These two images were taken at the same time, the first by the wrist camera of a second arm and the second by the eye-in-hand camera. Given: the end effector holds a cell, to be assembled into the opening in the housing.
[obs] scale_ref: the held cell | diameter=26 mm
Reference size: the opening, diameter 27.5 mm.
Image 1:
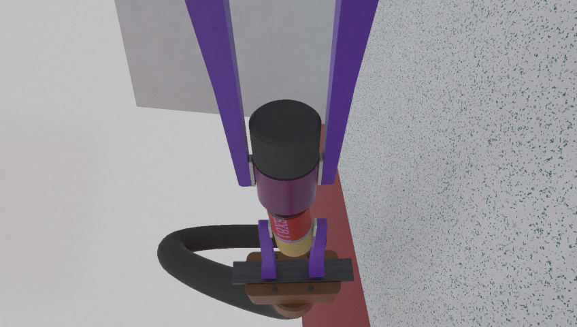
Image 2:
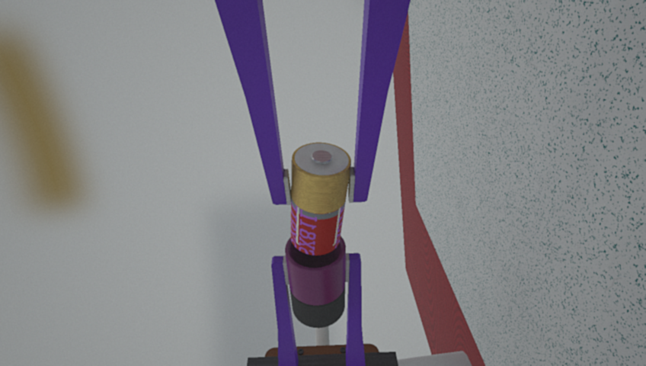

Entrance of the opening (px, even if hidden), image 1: (286, 191)
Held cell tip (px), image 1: (287, 200)
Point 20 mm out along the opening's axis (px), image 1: (287, 212)
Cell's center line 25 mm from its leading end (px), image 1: (291, 221)
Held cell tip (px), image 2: (315, 236)
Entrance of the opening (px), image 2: (315, 246)
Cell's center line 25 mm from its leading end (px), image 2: (318, 200)
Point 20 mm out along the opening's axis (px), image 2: (313, 218)
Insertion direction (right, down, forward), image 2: [0.02, 0.80, 0.60]
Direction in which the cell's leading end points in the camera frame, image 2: [-0.07, 0.76, 0.65]
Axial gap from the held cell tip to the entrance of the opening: 7.5 mm
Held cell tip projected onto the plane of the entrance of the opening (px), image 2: (315, 246)
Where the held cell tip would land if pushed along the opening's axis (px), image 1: (287, 192)
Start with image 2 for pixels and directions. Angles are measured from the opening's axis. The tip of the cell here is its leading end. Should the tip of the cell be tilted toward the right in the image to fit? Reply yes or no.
yes
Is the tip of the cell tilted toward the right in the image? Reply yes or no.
no
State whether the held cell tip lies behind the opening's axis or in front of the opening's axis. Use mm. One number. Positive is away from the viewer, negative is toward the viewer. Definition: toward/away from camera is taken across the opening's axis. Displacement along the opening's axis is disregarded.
+0.5
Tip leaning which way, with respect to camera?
Away from the camera.
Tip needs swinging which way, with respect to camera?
Toward the camera.
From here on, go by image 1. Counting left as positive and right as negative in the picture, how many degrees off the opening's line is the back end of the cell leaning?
-5°
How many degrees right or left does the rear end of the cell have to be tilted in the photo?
5° left.
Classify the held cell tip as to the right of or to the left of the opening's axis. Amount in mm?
0.3 mm right
